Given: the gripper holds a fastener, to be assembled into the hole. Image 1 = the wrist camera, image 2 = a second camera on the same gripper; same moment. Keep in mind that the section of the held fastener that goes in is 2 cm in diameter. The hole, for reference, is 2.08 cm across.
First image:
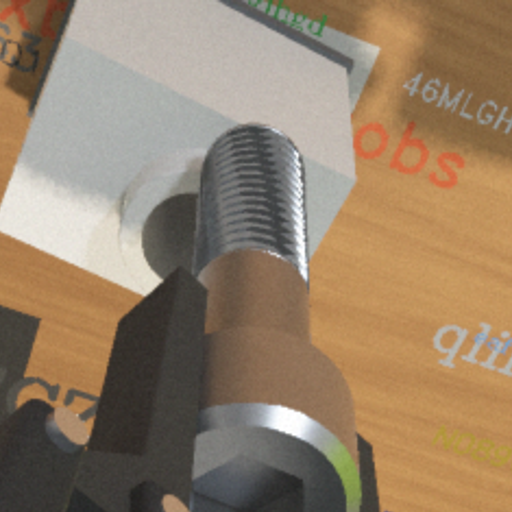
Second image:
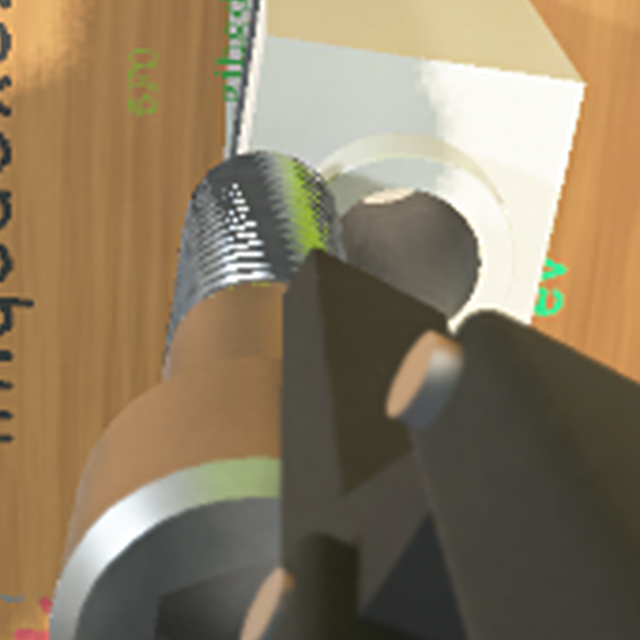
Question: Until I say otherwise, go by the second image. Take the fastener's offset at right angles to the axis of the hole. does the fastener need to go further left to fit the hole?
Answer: no

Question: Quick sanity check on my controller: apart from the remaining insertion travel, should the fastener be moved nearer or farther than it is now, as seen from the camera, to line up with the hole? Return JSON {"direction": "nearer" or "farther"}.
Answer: {"direction": "farther"}
